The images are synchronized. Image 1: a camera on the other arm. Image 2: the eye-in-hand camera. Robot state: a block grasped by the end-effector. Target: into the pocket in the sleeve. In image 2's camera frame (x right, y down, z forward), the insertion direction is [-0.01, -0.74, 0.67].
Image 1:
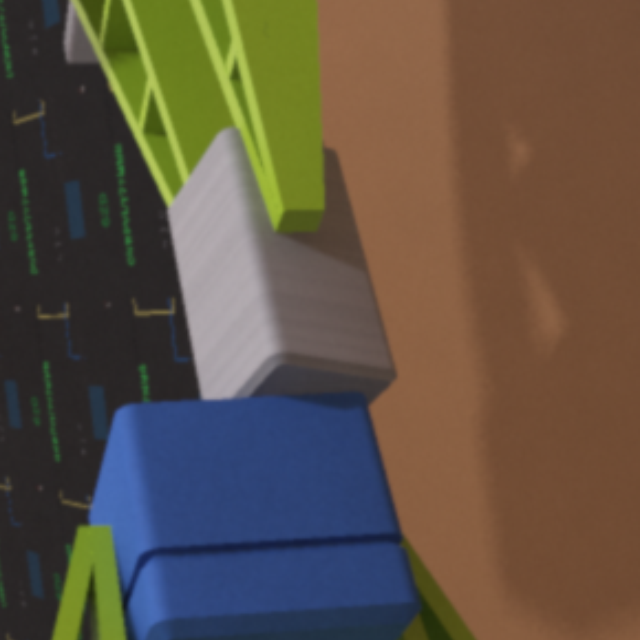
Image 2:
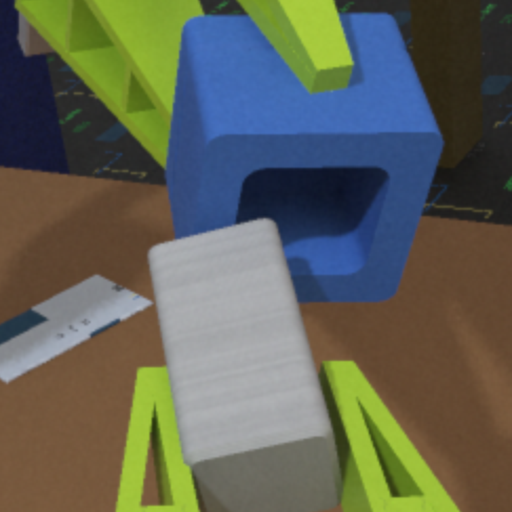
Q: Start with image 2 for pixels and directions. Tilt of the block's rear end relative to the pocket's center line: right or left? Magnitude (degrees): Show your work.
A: Leading end at (219, 270)
30 mm back along its center line: (265, 479)
If it were straight, that would be at (257, 475)
The difference has a component of 6.5 px right
At about 10.12 px/mm, that's 6.5 / 10.12 = 0.6 mm
Its rear end leans asin(0.6 / 30) = 1° that way, so its leading end points left
Final answer: right, 1°
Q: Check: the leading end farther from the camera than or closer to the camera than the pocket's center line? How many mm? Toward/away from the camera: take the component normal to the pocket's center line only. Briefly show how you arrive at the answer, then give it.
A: Image 2: leading end at (219, 270), pocket at (306, 223)
Image 1: leading end at (301, 409), pocket at (219, 462)
Let g be the gap along the axis, d the offset away from image 2's camera, and s the offset to the right in image 2
s ≈ -10.6 mm
In image 2 it looks 2.6 mm out along the axis: 0.69 g + 0.73 d + 0.04 s = 2.6
In image 1 it looks 3.6 mm out along the axis: 0.88 g - 0.27 d - 0.39 s = 3.6
Solving: g = 0.5 mm, d = 3.7 mm
Final answer: farther, 3.7 mm
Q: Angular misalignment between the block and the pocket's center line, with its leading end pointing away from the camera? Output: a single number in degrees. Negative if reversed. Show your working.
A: Leading end at (219, 270)
30 mm back along its center line: (265, 479)
If it were straight, that would be at (257, 475)
The difference has a component of 5.4 px farther from the camera
At about 5.93 px/mm, that's 5.4 / 5.93 = 0.9 mm
Its rear end leans asin(0.9 / 30) = 2° that way, so its leading end points closer to the camera
Final answer: -2
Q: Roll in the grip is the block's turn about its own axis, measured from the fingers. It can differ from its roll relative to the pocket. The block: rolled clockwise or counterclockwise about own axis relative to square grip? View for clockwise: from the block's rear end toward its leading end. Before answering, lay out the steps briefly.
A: Across its leading end, its midline runs from (164, 283) to (275, 257)
Square in the fingers, that would run from (163, 272) to (275, 268)
So it's rolled about 17° counterclockwise
Final answer: counterclockwise
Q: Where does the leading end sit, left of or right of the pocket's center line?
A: left
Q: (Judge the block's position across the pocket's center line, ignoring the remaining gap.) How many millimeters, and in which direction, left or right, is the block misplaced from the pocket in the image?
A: 10.6 mm, left
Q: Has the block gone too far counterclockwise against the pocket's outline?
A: Yes
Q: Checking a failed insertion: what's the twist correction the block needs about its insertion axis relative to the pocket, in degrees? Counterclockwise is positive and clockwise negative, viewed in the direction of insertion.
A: -17°
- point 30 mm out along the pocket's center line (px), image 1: (174, 238)
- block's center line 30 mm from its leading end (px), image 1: (251, 184)
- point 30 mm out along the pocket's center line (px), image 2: (360, 428)
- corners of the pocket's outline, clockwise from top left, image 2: (244, 168), (394, 166), (363, 274), (225, 276)
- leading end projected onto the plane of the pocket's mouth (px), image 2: (218, 267)
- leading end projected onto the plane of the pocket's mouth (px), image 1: (302, 413)
